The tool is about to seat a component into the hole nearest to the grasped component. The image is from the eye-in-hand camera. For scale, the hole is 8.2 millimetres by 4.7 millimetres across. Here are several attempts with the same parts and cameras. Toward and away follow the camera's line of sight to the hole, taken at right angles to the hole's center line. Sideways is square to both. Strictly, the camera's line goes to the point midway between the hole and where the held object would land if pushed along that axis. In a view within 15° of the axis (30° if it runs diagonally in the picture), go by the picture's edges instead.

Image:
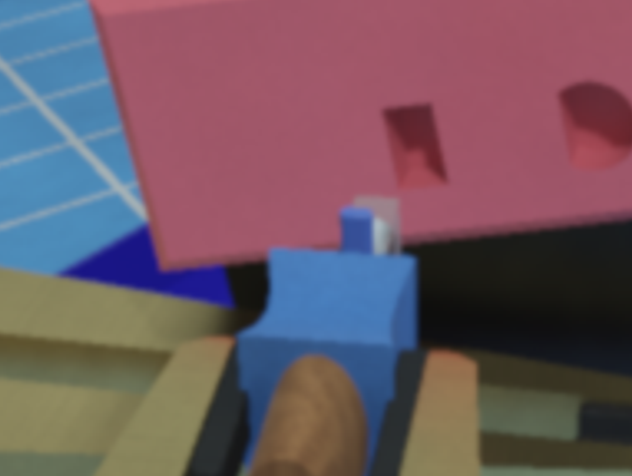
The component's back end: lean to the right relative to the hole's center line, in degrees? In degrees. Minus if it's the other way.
+6.5
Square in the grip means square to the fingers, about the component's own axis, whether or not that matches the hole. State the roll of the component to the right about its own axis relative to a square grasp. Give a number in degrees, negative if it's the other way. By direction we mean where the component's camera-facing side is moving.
0.0
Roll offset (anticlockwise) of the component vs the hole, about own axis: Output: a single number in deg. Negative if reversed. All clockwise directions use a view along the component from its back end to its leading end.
-12.9
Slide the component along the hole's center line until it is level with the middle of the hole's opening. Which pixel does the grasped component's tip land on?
x=406, y=174

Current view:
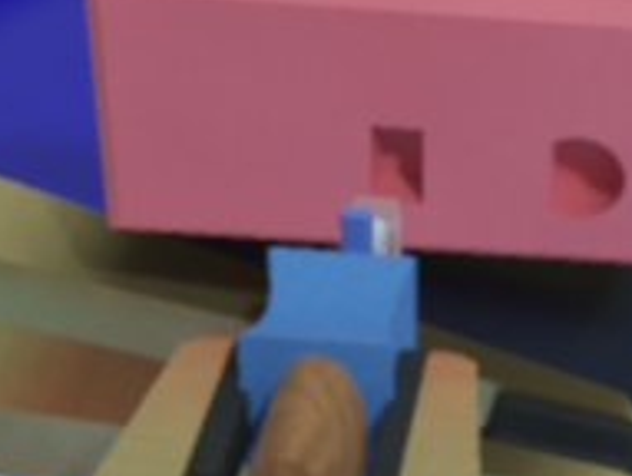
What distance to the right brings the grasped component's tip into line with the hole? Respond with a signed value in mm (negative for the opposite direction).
0.0
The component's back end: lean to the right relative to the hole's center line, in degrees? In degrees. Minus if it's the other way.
0.0
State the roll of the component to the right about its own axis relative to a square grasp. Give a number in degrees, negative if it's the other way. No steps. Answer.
0.0
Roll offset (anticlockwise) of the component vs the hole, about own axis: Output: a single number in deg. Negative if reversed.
0.0
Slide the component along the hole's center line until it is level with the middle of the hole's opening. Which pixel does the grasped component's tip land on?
x=396, y=165
